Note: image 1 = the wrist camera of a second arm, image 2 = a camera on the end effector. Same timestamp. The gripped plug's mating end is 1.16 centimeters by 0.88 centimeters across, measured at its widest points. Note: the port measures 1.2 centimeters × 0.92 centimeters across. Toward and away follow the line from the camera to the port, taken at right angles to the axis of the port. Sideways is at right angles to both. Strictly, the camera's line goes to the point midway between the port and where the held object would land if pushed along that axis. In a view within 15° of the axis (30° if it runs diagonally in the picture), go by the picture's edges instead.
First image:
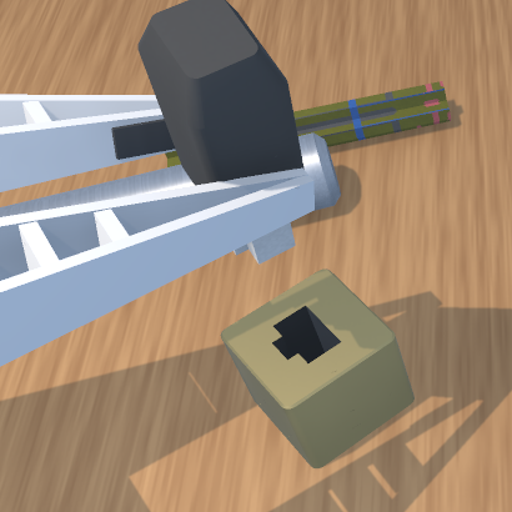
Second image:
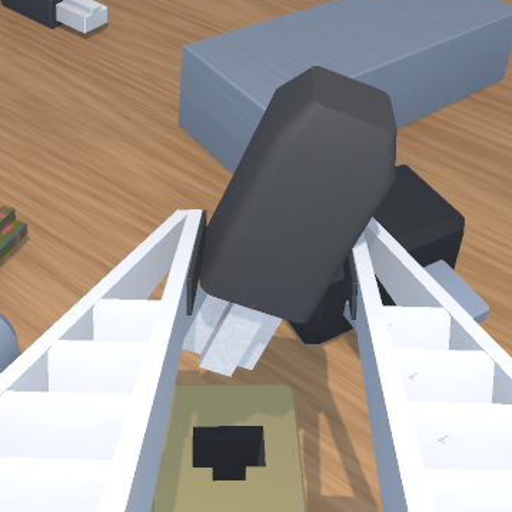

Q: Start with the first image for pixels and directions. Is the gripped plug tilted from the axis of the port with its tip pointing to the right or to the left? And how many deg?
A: left, 4 deg

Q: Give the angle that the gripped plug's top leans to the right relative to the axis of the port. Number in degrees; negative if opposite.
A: 4

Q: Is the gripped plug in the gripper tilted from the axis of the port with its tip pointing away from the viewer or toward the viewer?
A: away

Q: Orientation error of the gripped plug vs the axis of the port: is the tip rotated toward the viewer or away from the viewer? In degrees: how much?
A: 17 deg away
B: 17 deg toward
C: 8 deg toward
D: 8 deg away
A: A

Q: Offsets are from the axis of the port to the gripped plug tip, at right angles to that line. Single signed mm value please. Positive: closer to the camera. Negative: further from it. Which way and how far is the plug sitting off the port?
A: -3.5

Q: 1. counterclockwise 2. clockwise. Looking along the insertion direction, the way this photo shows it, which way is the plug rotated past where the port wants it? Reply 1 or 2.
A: 2

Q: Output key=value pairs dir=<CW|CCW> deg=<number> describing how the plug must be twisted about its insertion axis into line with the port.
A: dir=CCW deg=5

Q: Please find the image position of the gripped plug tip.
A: (259, 229)

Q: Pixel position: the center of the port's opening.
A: (306, 333)

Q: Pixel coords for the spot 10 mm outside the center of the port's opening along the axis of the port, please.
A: (291, 298)

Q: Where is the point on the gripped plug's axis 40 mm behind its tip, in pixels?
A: (216, 75)

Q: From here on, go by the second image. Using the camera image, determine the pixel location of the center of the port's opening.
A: (228, 446)

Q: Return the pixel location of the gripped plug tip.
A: (217, 341)

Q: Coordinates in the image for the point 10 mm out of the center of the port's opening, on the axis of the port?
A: (233, 406)

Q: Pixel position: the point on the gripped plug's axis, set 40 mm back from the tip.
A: (326, 144)

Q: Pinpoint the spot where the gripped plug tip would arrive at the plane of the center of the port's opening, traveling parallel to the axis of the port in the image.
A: (207, 443)

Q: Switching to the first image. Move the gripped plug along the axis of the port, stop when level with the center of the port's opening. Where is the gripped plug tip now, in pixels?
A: (298, 321)

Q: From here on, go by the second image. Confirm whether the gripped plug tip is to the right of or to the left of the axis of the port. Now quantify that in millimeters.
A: left, 3.6 mm
